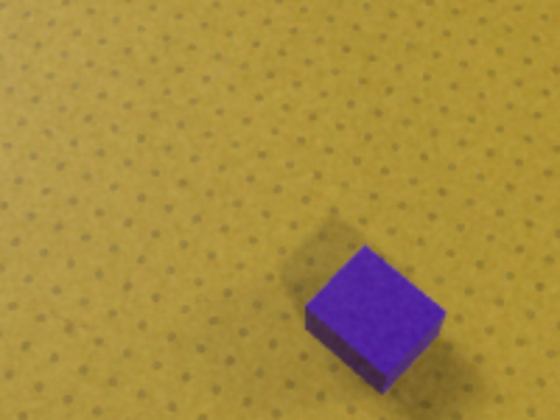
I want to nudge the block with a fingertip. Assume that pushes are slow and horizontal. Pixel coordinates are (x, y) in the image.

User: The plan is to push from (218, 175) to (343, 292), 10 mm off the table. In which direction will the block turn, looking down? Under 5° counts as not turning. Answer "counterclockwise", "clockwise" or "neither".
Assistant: neither
